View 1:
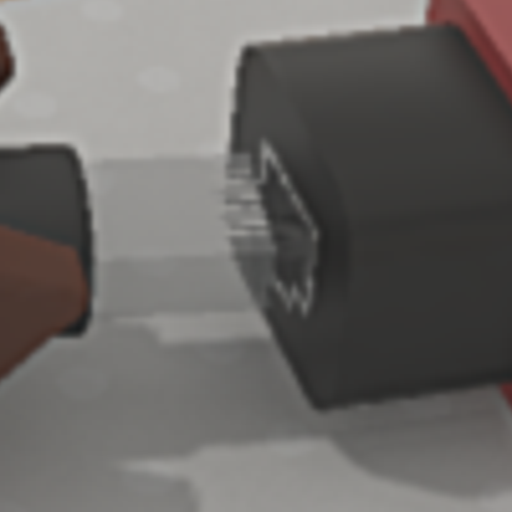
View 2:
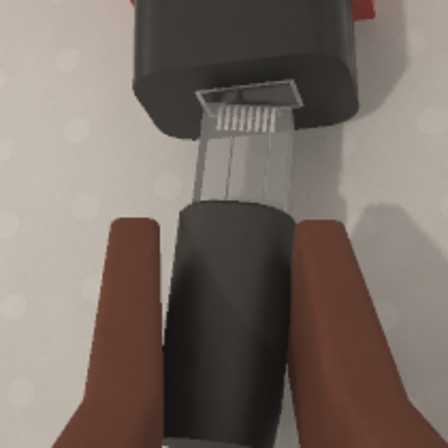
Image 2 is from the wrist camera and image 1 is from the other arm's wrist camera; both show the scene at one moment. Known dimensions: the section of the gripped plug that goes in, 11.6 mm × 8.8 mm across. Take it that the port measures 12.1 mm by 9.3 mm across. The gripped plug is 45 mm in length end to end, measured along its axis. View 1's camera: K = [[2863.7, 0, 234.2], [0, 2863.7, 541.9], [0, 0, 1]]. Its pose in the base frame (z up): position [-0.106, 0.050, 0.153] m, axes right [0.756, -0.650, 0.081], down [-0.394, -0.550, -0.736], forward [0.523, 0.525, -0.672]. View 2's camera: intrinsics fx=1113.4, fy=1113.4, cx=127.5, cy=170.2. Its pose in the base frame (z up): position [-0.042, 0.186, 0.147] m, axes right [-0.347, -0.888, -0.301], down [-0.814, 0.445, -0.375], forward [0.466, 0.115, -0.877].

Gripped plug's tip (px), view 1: (260, 231)
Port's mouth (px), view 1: (285, 227)
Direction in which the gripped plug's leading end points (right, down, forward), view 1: [0.98, -0.07, 0.20]
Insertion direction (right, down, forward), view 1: [0.95, -0.15, 0.28]
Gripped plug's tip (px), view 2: (249, 113)
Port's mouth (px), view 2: (249, 99)
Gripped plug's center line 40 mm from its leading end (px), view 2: (218, 411)
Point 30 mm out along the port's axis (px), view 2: (255, 314)
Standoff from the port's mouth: 2.1 mm
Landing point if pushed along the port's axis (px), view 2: (249, 99)
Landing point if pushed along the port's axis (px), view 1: (285, 227)
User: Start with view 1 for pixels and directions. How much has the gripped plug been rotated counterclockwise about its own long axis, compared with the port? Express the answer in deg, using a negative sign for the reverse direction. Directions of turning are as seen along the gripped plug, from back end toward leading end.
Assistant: -7
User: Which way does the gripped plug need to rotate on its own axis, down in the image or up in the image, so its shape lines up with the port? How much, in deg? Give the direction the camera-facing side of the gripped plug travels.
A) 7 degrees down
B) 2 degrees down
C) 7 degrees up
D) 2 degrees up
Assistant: C
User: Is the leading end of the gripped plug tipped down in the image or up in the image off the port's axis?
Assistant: Down
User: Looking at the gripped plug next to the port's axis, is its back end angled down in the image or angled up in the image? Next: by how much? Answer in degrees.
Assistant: Up, 4 degrees
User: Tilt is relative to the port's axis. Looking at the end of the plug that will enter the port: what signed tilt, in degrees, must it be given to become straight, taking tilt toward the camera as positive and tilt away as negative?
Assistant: -5°
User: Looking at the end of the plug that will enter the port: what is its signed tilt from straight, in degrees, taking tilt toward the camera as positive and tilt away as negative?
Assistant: 5°
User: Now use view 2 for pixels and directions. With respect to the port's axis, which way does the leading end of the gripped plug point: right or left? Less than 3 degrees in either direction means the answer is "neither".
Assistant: Right
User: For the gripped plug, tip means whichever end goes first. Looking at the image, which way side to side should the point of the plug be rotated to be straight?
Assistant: Left
